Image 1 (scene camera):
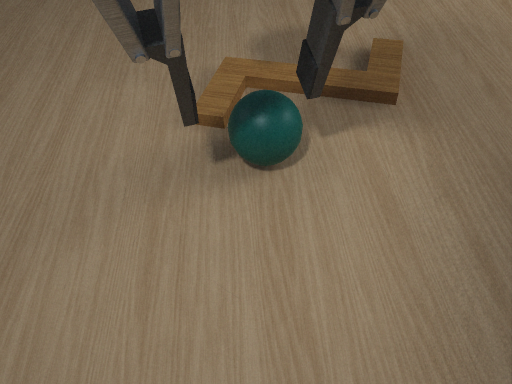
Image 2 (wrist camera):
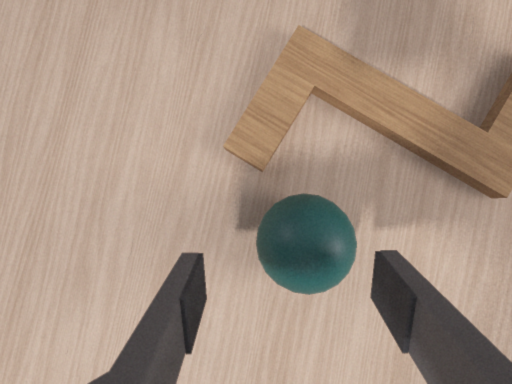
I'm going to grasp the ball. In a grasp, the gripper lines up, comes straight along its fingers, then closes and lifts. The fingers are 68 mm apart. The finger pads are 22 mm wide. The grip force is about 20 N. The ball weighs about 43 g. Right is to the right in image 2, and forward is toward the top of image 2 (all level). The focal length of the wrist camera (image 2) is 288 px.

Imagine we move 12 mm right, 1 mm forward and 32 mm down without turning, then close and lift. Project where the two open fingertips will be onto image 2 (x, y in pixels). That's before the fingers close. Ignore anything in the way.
(240, 260) and (371, 259)

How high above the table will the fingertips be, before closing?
28 mm

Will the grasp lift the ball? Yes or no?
Yes
